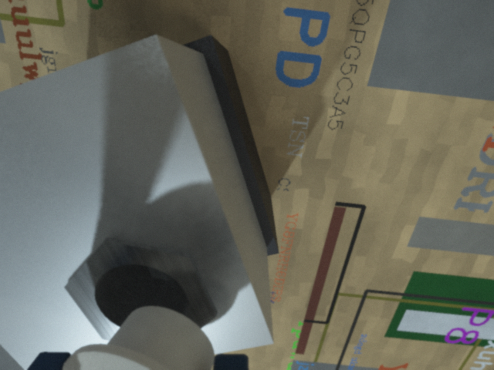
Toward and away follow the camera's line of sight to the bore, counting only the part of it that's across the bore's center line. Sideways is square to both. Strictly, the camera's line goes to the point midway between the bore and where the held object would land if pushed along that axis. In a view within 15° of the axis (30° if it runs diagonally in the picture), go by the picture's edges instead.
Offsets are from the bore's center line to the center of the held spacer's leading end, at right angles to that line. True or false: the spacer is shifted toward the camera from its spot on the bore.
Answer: False

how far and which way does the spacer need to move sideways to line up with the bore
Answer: 13.0 mm left

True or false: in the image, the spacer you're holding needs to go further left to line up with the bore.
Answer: True

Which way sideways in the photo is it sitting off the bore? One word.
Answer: right

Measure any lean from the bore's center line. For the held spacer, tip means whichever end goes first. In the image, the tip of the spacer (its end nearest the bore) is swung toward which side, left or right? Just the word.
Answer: right

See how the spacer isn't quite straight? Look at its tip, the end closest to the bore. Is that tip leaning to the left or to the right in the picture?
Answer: Right

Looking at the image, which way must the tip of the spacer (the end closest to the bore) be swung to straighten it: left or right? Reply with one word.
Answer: left
